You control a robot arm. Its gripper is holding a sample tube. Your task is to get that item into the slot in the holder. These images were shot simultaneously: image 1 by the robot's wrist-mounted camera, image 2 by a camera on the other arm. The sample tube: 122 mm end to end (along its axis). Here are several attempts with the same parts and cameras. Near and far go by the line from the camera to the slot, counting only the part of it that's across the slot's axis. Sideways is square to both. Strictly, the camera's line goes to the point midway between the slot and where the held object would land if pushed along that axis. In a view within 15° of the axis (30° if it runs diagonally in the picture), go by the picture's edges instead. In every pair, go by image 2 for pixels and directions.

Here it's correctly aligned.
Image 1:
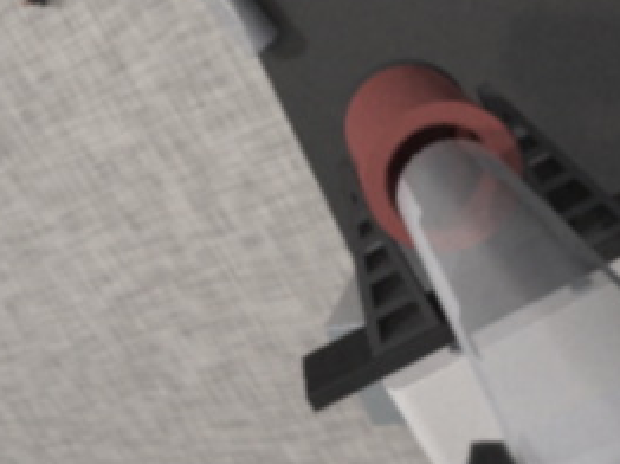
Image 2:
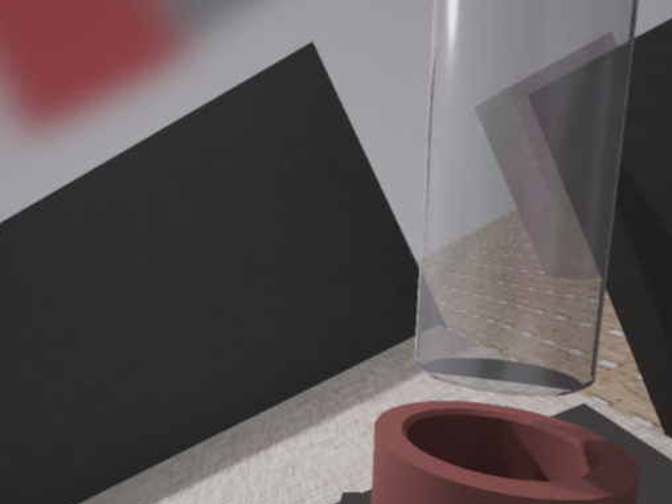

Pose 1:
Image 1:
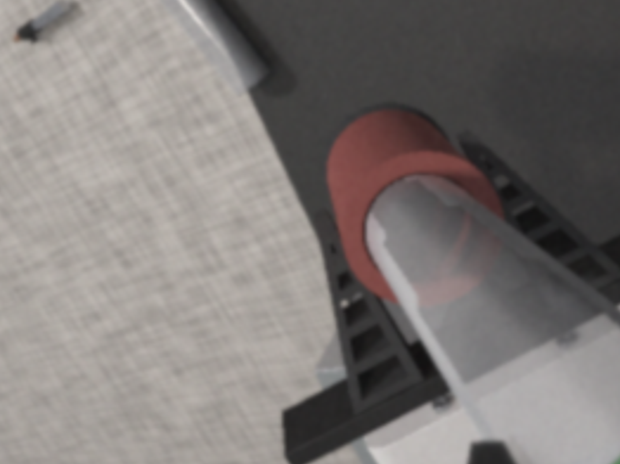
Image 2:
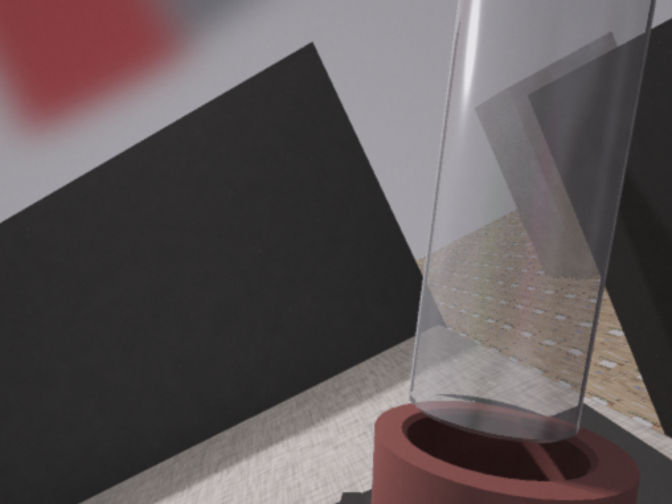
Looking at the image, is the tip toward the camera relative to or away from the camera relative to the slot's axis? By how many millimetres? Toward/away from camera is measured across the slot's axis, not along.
away, 1.6 mm
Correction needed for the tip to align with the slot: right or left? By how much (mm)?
right, 1.0 mm
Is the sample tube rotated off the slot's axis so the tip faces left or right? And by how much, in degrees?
left, 3.5°
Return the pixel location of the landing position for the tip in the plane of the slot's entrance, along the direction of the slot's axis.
(484, 433)
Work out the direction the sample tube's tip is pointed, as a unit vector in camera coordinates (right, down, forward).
[-0.08, 0.99, 0.13]
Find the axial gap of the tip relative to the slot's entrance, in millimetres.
3.1 mm

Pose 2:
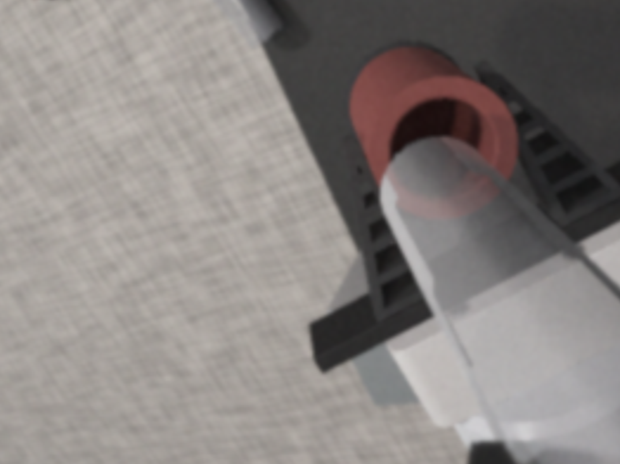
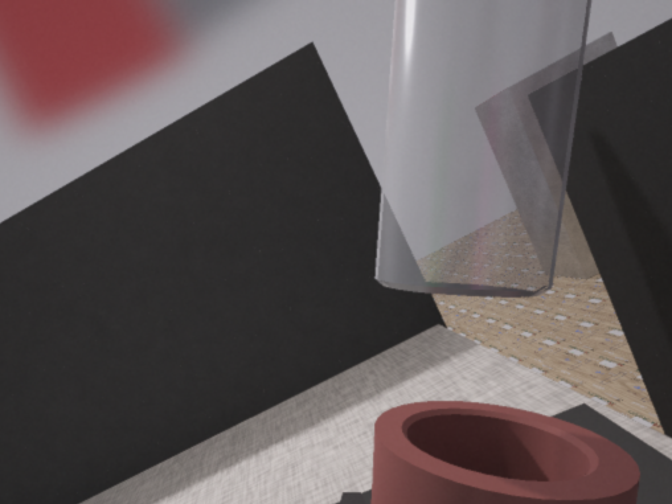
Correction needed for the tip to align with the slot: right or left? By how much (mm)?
right, 6.5 mm
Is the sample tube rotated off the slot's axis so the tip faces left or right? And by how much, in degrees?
left, 1.9°
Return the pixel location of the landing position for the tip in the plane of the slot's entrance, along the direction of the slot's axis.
(446, 436)
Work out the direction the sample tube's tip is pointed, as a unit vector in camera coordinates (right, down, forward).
[-0.03, 0.99, 0.17]
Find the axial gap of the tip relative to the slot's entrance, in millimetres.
24.0 mm

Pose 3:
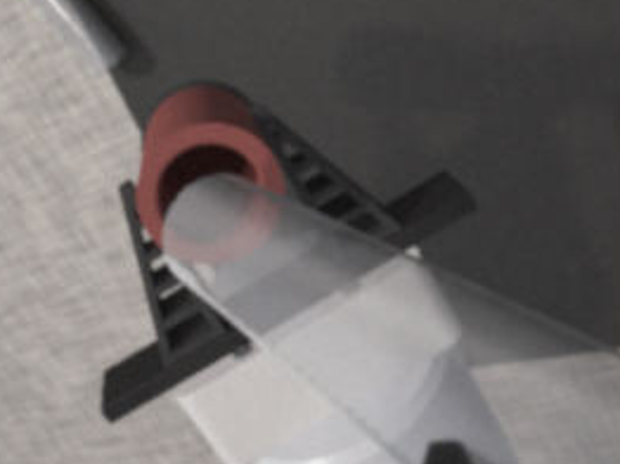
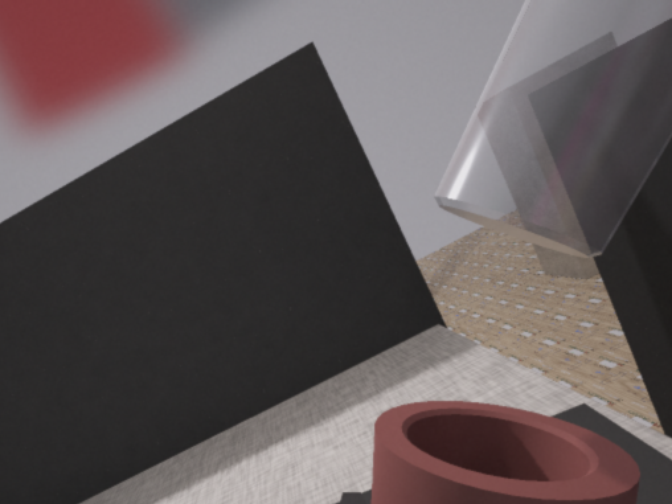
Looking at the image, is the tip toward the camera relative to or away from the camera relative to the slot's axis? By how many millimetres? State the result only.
away, 2.2 mm
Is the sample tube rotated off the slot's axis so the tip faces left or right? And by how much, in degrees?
left, 21.7°
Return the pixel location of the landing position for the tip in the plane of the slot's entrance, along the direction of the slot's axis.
(491, 433)
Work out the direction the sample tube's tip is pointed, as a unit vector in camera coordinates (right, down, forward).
[-0.34, 0.90, 0.29]
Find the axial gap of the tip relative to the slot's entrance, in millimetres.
32.8 mm

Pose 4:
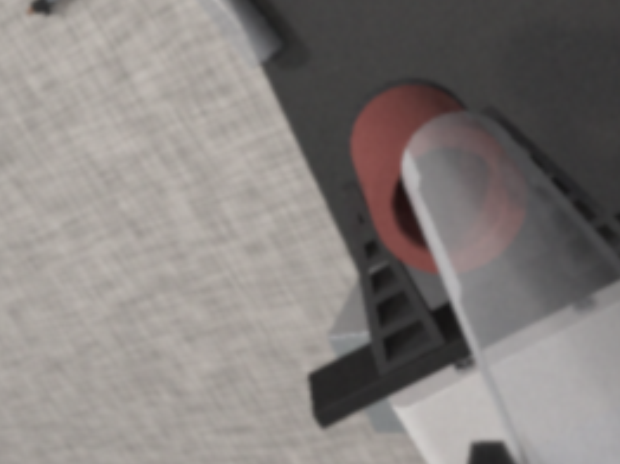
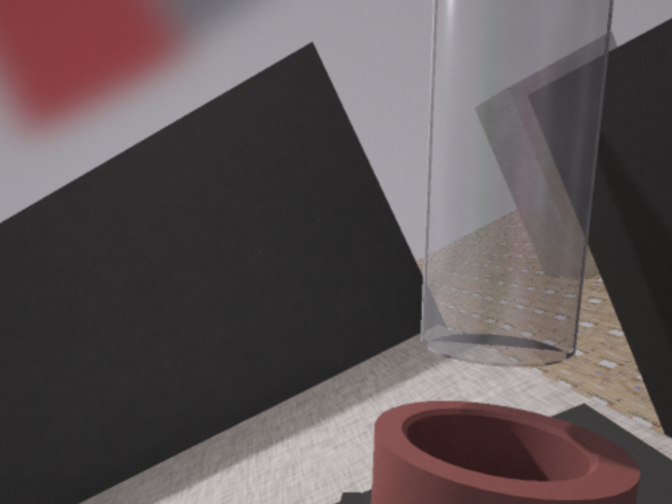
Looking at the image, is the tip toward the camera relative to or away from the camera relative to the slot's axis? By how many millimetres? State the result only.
away, 12.5 mm
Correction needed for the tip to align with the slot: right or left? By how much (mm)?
right, 0.9 mm
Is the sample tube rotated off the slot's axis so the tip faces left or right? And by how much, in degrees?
right, 0.5°
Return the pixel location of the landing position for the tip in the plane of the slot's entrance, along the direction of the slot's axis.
(487, 412)
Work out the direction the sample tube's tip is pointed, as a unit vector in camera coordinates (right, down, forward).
[0.04, 0.98, 0.20]
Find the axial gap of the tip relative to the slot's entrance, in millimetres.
12.2 mm

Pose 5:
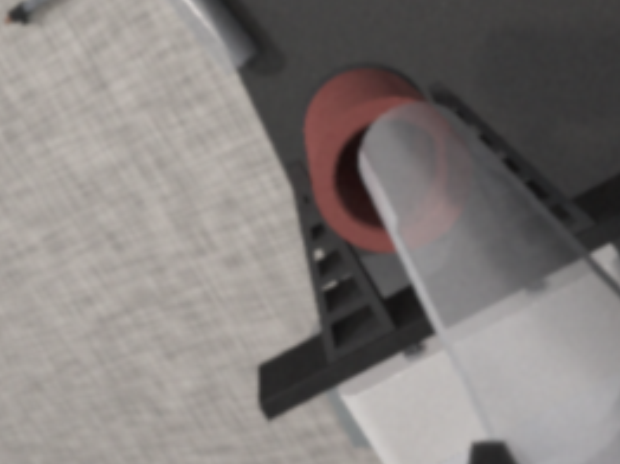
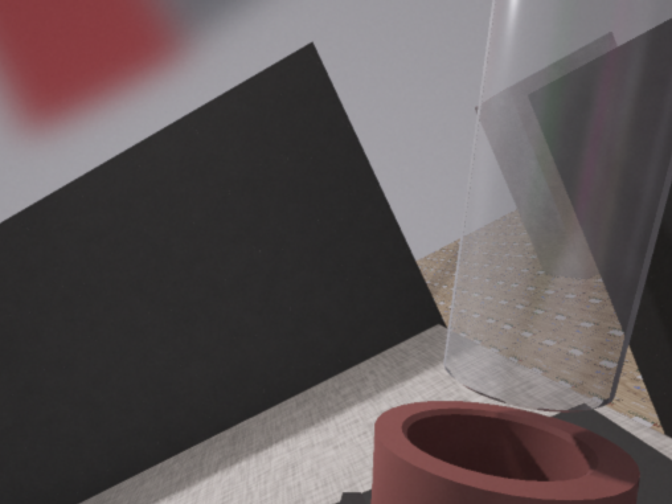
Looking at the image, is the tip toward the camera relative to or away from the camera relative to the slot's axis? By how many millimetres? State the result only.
away, 7.0 mm
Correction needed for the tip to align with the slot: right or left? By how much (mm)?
left, 3.5 mm
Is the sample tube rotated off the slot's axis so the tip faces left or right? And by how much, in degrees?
left, 4.4°
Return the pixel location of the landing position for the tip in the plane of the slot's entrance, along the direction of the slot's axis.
(517, 427)
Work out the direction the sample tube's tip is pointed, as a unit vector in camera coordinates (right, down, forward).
[0.00, 0.96, 0.29]
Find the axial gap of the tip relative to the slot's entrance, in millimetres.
8.4 mm
